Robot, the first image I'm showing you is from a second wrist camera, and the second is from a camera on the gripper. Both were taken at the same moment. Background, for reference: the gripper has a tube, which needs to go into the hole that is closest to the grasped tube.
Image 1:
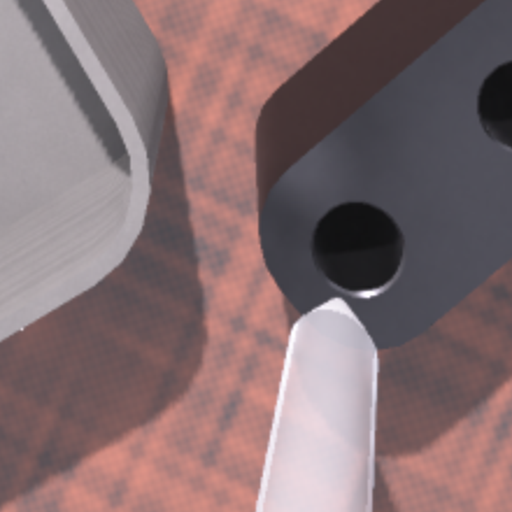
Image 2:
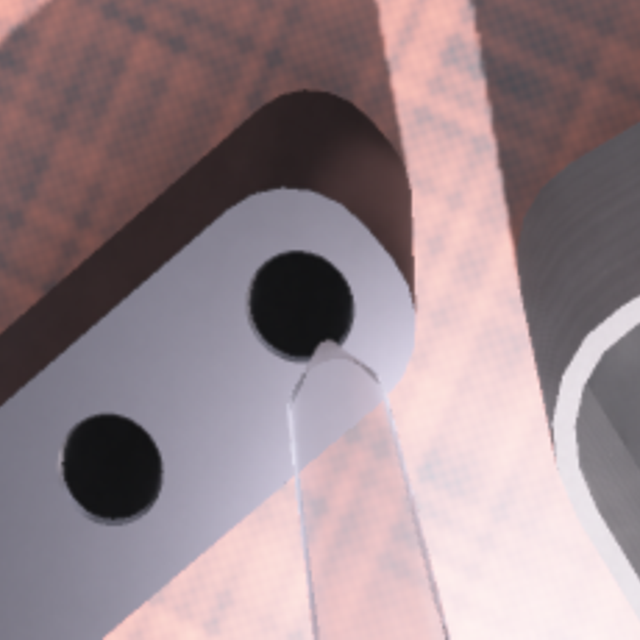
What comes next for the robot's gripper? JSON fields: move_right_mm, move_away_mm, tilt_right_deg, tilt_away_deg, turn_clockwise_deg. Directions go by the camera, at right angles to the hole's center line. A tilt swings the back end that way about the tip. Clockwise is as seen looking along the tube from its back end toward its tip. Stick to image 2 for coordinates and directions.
{"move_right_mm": -3.9, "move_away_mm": 2.3, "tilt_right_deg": -10, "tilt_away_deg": 1, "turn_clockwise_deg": 0}

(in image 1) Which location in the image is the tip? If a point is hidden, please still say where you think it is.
(338, 308)

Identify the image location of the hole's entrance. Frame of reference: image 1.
(358, 248)

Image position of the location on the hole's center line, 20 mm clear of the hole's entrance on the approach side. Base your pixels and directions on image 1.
(380, 338)

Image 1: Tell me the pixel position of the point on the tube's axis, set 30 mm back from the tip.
(317, 485)

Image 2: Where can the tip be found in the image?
(327, 353)

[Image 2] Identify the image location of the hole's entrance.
(299, 306)

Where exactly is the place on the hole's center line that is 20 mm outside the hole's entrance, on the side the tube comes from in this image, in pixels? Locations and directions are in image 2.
(283, 417)

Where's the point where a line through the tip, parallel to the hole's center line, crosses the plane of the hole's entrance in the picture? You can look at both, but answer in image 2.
(333, 294)

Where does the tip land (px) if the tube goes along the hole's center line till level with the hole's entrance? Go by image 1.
(329, 259)
